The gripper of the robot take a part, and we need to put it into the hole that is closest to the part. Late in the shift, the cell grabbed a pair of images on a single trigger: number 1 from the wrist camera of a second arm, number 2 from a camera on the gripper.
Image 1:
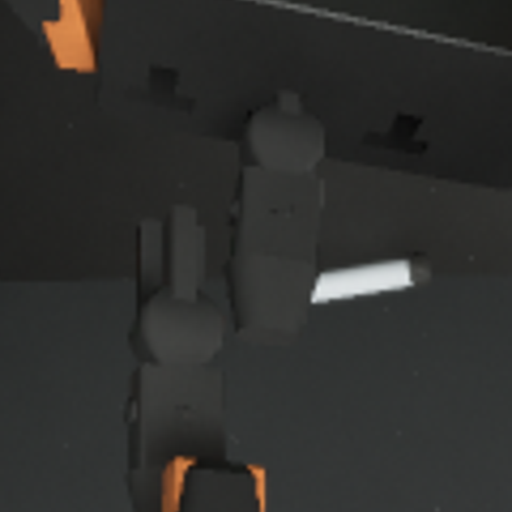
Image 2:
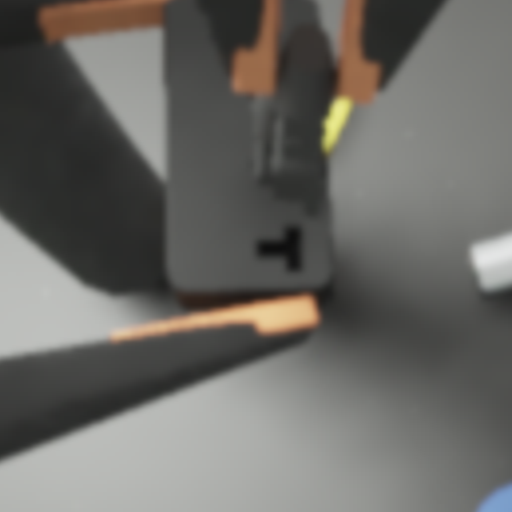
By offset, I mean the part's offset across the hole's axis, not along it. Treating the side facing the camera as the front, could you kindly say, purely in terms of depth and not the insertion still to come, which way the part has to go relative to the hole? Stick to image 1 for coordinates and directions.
Toward the front

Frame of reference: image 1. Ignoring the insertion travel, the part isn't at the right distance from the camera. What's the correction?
Bring it closer to the camera.

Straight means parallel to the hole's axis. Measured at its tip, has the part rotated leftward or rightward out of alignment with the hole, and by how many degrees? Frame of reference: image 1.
Leftward, 6°

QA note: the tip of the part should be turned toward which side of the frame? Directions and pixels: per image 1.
Right

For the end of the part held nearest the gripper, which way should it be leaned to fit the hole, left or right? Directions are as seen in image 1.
left

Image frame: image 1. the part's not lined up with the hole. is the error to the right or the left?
to the right

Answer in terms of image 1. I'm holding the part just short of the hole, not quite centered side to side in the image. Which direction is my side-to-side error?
Rightward.

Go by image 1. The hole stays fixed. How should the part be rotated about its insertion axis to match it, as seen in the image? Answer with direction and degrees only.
counterclockwise 8 degrees
